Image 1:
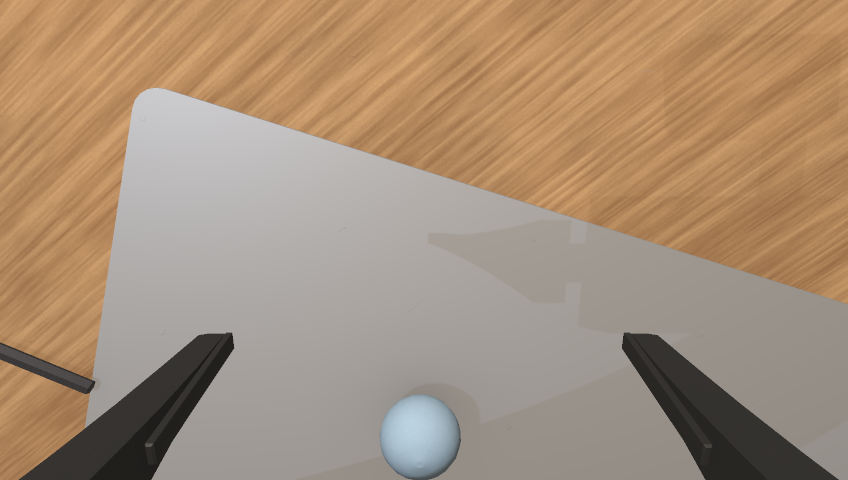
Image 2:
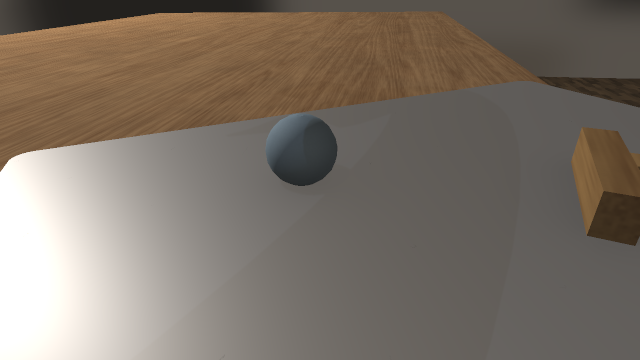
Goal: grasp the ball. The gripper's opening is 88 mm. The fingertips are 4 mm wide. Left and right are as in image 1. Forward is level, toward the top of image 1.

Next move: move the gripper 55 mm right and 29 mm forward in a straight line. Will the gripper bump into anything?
No
